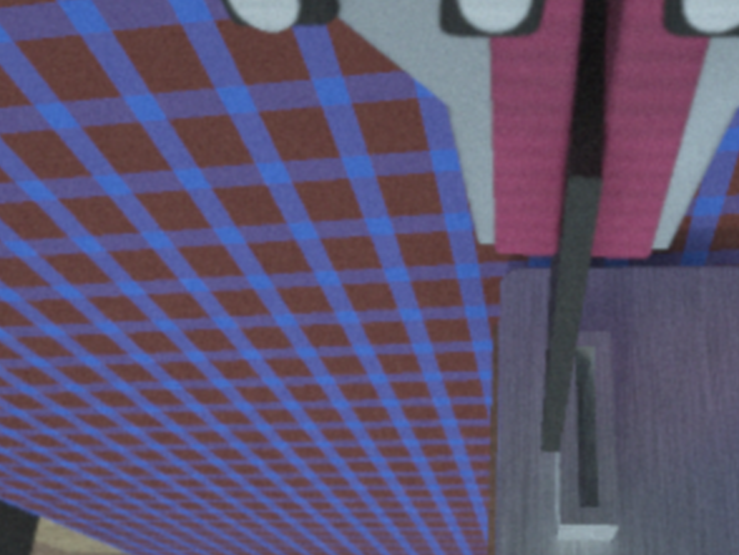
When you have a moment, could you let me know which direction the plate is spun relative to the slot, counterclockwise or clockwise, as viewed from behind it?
Clockwise
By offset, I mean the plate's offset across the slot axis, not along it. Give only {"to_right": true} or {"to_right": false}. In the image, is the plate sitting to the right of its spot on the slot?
{"to_right": false}
